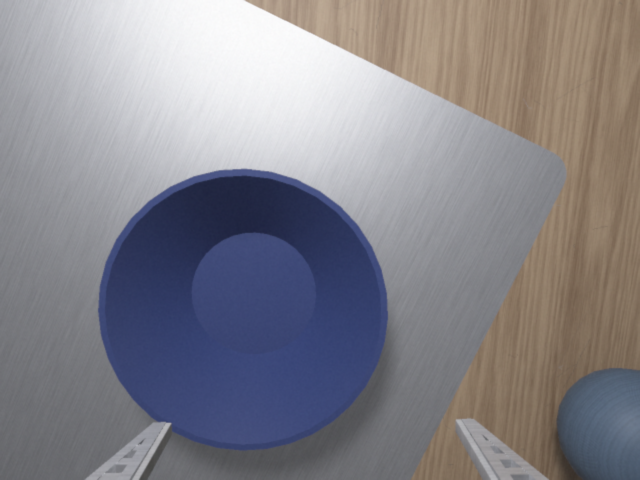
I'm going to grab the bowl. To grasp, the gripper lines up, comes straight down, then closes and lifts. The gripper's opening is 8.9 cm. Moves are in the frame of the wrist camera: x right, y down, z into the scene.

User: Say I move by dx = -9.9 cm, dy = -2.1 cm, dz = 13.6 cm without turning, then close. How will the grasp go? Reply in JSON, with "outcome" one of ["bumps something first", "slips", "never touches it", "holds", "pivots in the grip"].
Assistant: {"outcome": "pivots in the grip"}
